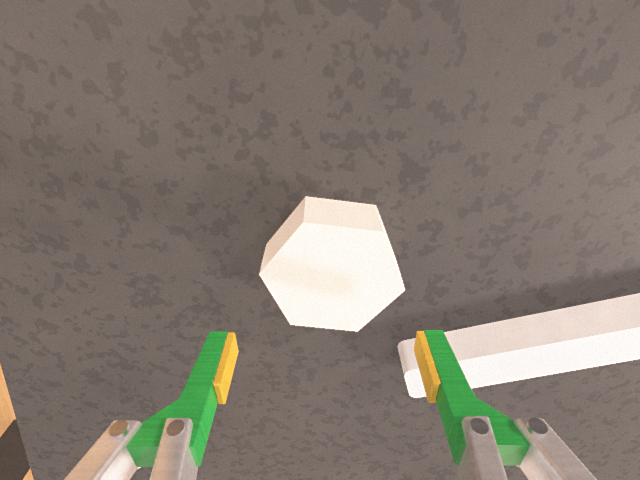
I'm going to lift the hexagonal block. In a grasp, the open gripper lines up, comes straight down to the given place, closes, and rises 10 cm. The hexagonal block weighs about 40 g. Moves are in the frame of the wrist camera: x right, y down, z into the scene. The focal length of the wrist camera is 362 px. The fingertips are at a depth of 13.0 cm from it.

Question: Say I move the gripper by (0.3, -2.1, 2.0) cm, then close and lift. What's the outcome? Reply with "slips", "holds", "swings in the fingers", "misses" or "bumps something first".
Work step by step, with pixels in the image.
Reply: Open fingertips: (255, 276) and (410, 275)
Their height above the table: 1.2 cm
Way in: clear.
The fingers overlap it by 1.0 cm from their tips.
Width at the pads: 5.4 cm
Once gripped, the pads press on it about 10° from head-on.
Weight: about 40 g
Center of mass: (332, 266), 0.5 cm horizontally from the middle of where it's gripped
The pads can hold that.
Answer: holds
